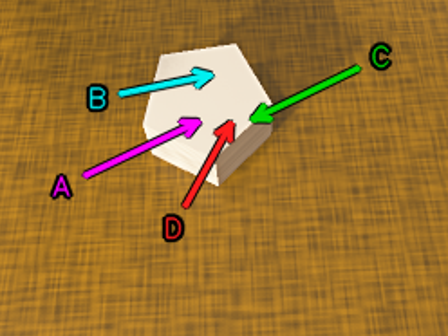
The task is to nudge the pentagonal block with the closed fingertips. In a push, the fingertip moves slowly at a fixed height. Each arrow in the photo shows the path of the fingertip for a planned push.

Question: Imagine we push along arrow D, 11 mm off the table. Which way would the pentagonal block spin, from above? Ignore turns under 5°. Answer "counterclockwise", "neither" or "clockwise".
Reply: counterclockwise
